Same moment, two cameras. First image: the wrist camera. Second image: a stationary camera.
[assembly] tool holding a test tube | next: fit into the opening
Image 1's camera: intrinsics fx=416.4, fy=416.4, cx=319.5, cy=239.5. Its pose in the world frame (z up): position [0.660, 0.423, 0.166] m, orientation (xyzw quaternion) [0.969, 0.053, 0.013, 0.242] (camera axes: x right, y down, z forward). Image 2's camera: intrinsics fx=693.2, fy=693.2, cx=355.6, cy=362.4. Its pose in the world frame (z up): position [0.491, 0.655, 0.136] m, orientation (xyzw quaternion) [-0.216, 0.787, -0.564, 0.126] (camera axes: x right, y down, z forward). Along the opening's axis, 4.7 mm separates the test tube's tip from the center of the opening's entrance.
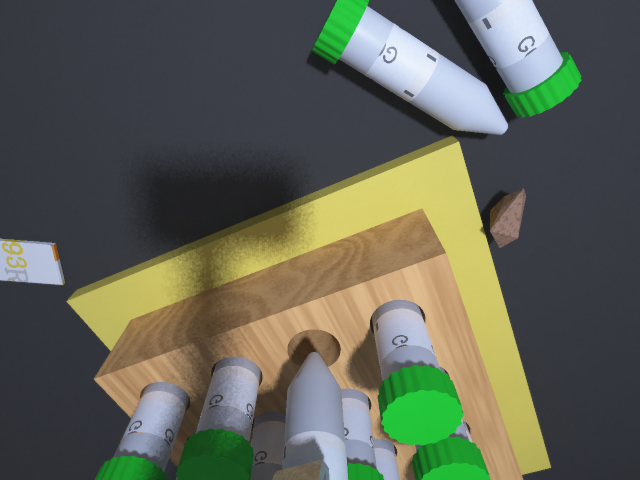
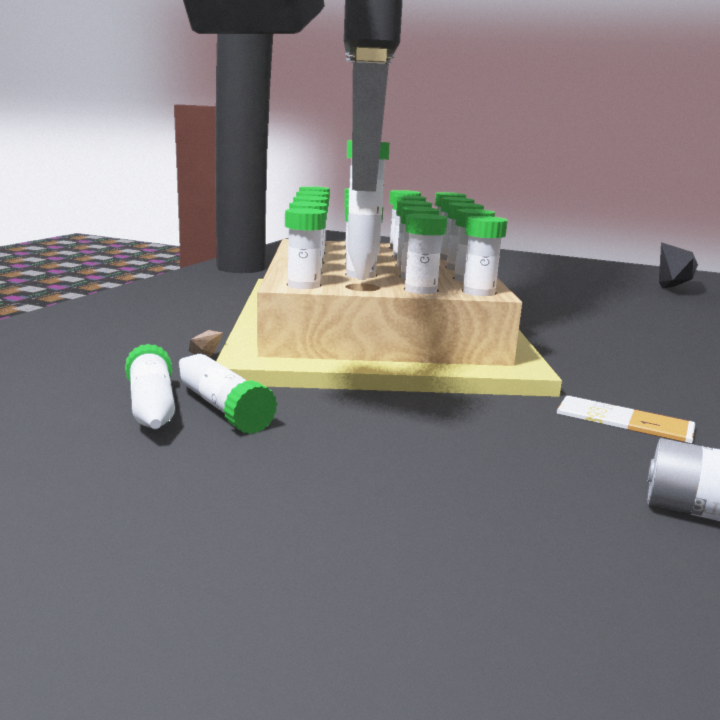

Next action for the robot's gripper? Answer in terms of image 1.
Tilt the test tube's back end 2° to the near side, pivoting on its tip. Move the test tube 0.001 m to the far side. Then push it straight in.

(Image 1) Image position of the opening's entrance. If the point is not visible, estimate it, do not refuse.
(314, 350)

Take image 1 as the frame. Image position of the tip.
(314, 356)

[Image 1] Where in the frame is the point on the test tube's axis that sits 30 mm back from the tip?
(314, 429)

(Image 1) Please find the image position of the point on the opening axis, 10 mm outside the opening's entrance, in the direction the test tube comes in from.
(313, 369)

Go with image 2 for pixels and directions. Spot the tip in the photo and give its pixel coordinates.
(362, 279)

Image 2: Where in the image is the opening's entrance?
(362, 287)

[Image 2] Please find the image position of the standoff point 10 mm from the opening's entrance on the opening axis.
(363, 269)

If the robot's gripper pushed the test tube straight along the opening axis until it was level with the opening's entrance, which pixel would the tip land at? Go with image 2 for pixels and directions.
(361, 287)

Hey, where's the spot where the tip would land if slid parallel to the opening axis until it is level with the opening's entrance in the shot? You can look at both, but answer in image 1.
(314, 347)

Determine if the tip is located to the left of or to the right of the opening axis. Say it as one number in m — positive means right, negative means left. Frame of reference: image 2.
-0.001
